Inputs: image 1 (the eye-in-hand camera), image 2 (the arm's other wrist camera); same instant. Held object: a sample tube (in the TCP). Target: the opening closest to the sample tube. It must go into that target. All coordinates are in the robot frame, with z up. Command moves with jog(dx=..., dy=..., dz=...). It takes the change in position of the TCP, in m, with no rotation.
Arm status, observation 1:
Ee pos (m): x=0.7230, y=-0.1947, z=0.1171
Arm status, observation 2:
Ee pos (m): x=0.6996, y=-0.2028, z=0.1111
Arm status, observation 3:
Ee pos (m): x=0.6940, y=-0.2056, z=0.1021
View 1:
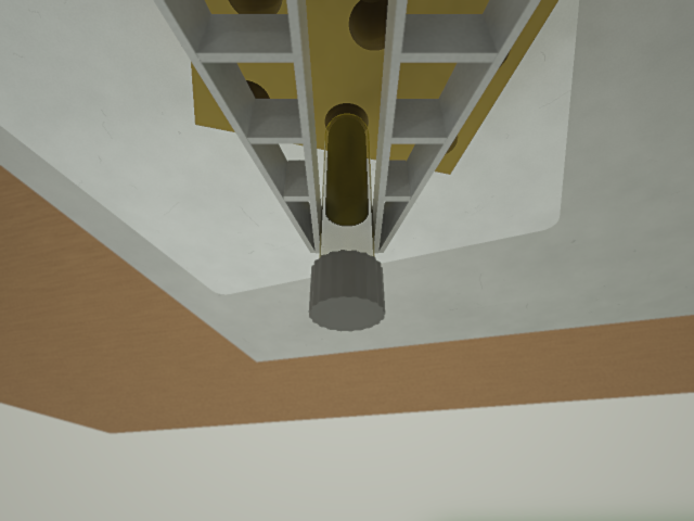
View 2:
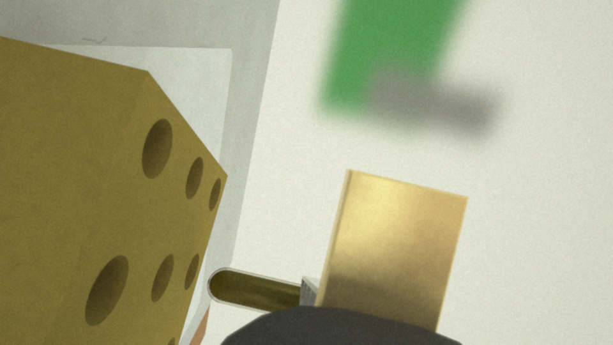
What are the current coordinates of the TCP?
x=0.6940, y=-0.2056, z=0.1021
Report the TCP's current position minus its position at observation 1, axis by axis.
x=-0.0290, y=-0.0109, z=-0.0150
